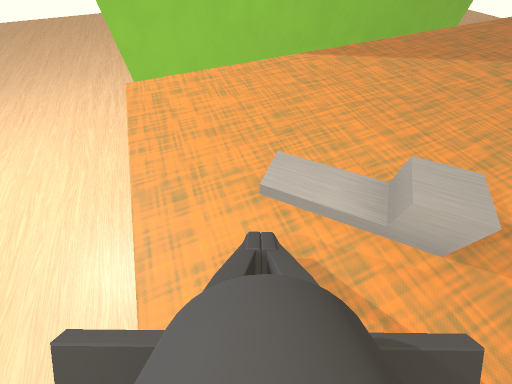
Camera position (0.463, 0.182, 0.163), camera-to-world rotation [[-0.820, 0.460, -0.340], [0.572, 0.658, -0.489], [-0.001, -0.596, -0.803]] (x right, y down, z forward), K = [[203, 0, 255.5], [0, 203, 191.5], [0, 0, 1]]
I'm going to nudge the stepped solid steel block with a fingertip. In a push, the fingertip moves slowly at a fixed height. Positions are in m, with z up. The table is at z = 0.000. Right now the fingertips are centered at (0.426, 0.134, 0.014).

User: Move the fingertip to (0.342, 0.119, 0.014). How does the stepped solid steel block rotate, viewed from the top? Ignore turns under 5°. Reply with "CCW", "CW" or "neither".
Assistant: CW

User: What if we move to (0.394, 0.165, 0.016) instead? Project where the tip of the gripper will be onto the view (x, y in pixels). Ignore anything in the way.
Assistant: (320, 252)

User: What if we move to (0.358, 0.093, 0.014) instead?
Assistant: (292, 173)

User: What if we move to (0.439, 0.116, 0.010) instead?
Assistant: (234, 238)

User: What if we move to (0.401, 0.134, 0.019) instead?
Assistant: (286, 224)
